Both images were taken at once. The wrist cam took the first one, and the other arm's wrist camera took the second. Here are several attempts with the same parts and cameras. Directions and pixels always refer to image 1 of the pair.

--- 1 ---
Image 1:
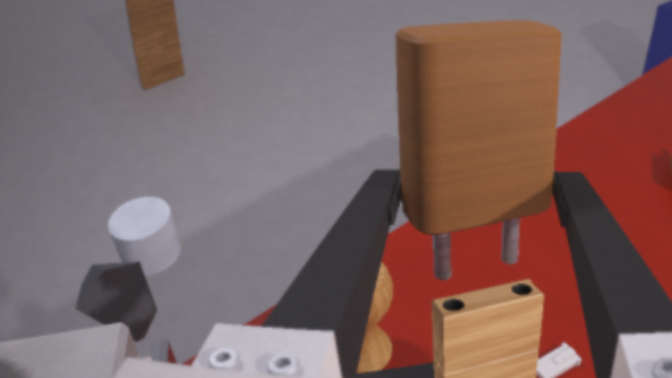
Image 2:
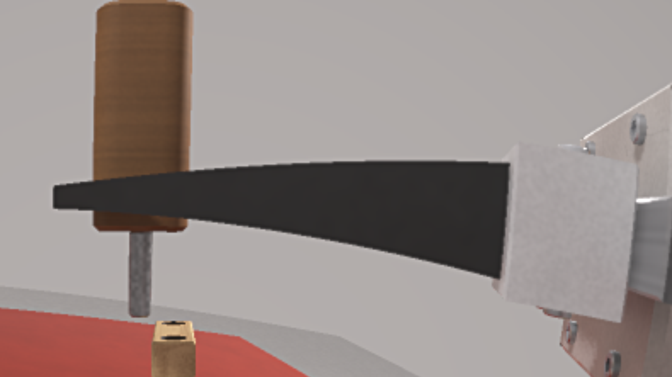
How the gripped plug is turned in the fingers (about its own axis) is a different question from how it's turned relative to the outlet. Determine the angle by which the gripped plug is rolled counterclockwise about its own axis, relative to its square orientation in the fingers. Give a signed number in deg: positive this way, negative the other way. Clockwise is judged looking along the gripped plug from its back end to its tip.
24.7

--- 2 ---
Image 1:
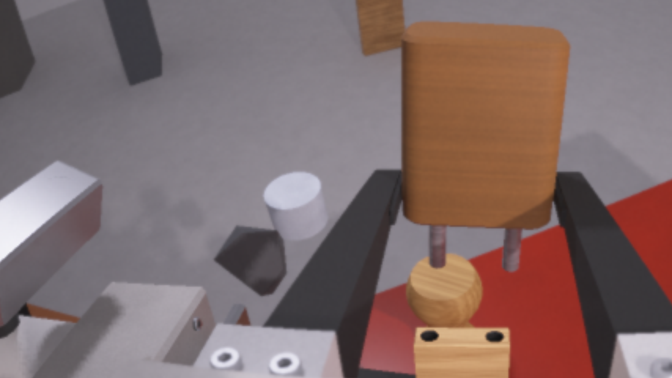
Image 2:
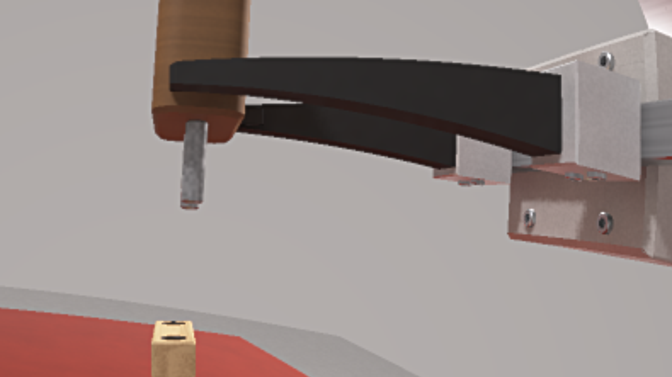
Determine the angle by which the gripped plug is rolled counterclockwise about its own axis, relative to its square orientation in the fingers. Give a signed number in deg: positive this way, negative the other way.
-0.1

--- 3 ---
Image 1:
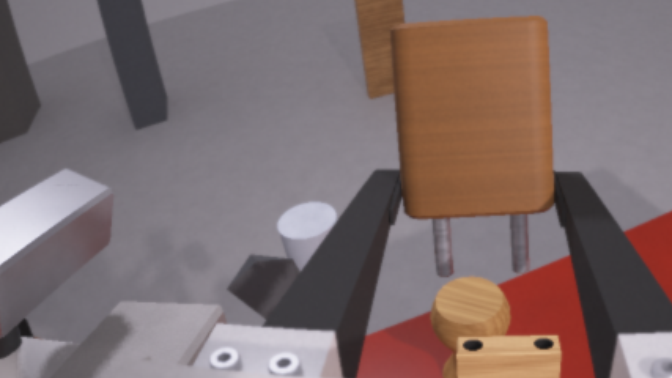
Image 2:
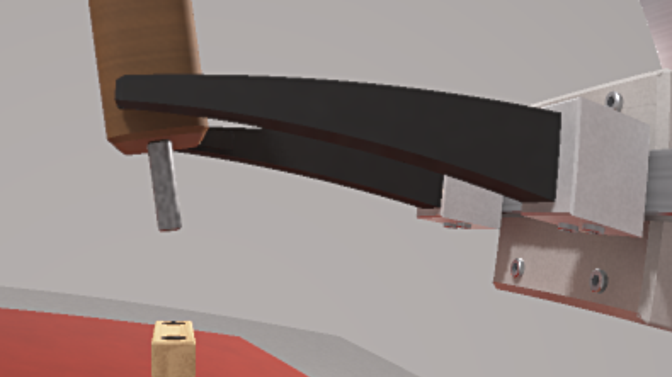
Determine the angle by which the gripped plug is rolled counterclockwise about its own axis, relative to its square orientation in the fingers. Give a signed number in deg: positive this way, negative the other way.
-0.4

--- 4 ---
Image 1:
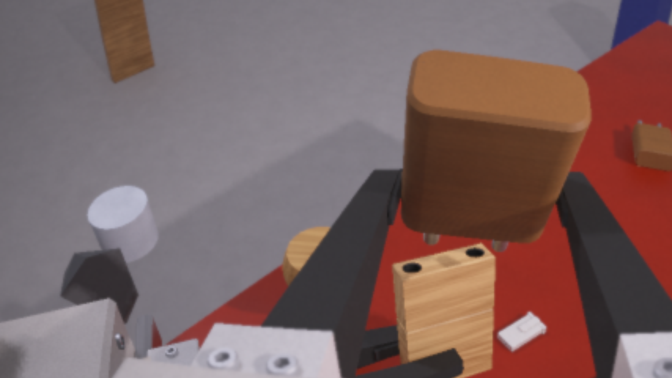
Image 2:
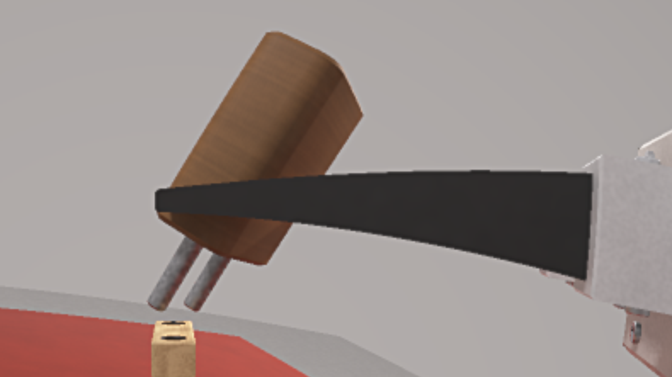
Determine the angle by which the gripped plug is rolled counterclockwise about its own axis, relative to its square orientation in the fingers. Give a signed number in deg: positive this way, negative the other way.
-2.0

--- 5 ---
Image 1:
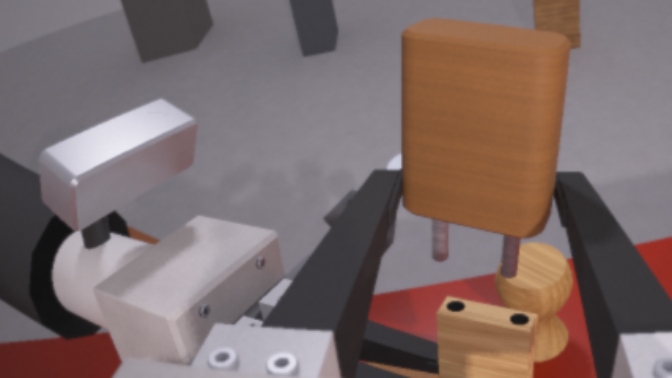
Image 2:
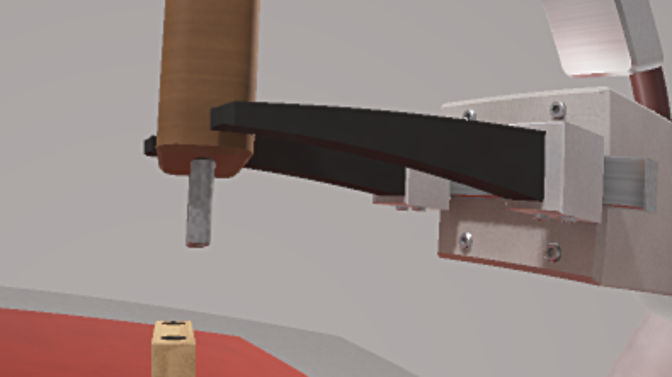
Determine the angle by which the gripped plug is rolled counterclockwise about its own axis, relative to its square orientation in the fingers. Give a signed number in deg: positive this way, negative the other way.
-18.3

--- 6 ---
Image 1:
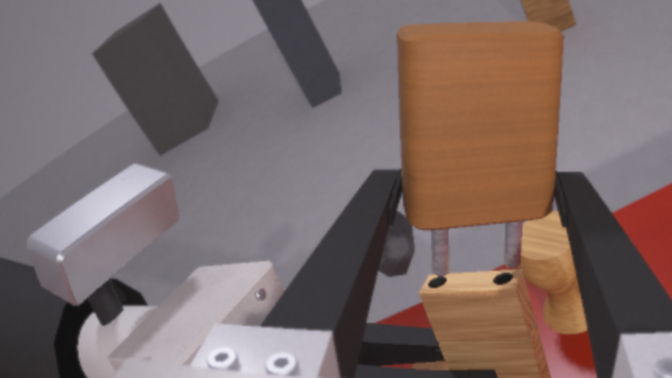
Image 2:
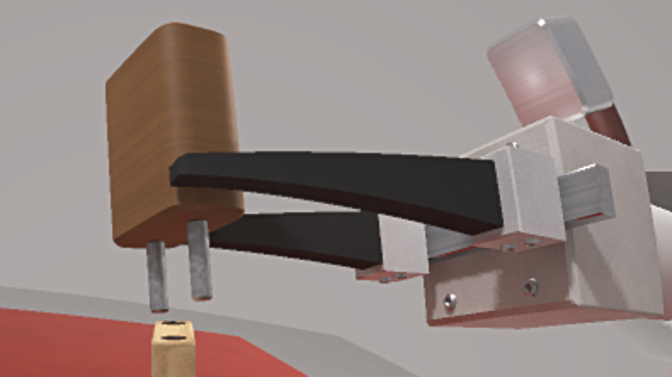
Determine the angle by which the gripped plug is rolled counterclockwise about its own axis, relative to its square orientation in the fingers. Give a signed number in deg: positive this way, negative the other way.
13.6
